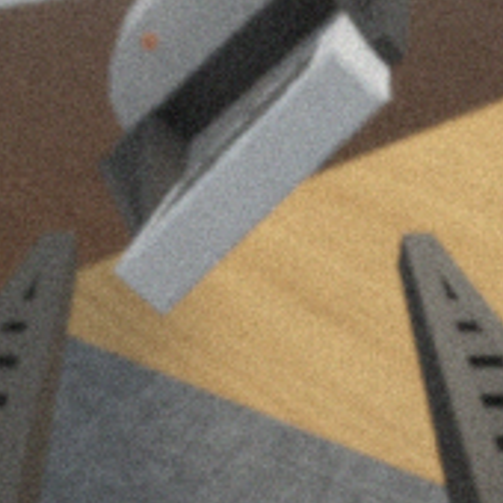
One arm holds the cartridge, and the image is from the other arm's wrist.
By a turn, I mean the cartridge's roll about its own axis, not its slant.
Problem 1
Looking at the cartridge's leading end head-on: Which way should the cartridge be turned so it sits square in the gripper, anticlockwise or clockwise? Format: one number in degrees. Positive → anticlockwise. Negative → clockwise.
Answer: -4
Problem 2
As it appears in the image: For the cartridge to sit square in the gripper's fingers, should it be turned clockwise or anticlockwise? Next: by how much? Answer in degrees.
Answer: 4 degrees clockwise
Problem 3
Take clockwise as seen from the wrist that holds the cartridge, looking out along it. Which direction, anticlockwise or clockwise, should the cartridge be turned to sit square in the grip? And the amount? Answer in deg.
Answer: 4 degrees anticlockwise
